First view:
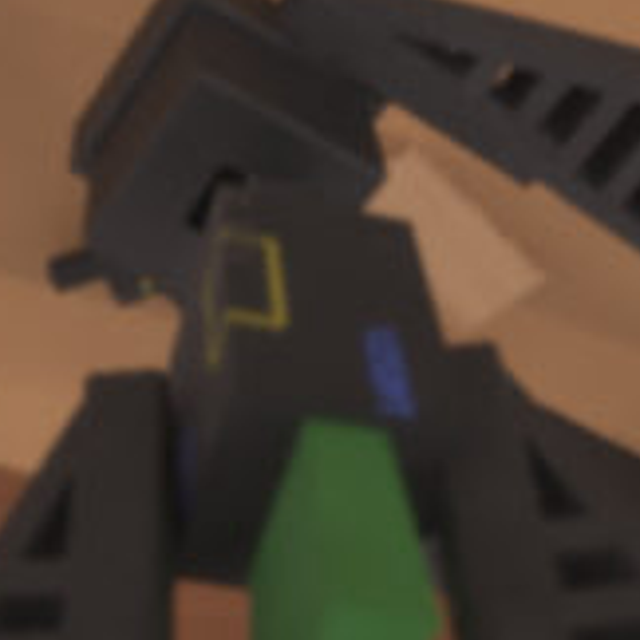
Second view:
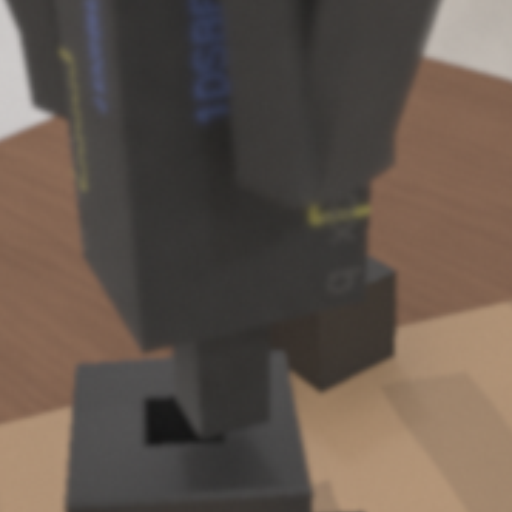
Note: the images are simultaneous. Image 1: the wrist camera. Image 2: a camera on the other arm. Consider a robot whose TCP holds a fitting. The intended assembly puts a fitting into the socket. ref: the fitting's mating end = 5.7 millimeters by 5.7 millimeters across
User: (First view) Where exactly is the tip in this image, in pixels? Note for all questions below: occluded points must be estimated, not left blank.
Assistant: (276, 208)
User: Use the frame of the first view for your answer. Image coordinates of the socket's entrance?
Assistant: (234, 211)
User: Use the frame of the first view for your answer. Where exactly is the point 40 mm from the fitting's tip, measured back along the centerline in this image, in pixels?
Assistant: (320, 555)
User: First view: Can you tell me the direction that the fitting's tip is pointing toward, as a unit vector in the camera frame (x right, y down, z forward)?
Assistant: [-0.06, -0.53, 0.85]
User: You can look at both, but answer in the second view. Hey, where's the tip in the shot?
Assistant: (222, 411)
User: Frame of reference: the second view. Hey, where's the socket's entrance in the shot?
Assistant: (183, 419)
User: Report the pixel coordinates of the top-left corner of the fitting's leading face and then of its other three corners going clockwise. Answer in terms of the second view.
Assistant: (175, 399), (241, 382), (270, 422), (201, 441)
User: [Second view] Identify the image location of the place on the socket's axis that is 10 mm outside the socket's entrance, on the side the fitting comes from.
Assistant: (177, 315)
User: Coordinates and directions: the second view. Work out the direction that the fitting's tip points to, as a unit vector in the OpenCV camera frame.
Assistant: [0.06, 0.76, 0.65]
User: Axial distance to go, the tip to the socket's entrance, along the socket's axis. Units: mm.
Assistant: 2.2 mm
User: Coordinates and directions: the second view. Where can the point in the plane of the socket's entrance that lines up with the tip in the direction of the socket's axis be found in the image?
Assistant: (222, 432)
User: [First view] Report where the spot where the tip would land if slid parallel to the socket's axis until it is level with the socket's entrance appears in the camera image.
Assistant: (274, 195)
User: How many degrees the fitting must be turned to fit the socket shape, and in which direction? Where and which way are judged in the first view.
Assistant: 18.1° clockwise
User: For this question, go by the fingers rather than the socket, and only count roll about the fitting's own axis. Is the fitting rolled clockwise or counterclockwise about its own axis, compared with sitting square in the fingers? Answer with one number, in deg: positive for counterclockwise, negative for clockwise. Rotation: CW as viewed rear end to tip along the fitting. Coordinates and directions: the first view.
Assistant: -19.5
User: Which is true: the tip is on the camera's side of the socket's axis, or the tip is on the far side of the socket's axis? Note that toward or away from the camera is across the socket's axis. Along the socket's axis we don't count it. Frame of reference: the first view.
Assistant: camera's side
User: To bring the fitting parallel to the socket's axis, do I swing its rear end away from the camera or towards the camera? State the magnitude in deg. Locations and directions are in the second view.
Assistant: 0.0°
